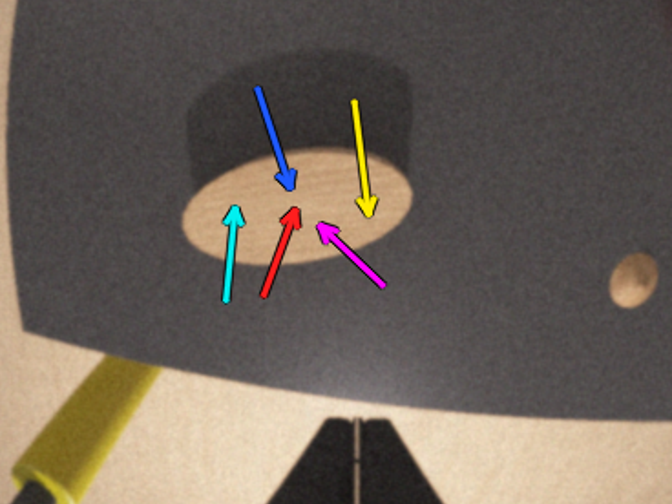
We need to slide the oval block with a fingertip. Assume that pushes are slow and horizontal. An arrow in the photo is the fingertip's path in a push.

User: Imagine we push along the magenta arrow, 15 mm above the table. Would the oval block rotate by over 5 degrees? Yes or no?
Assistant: No
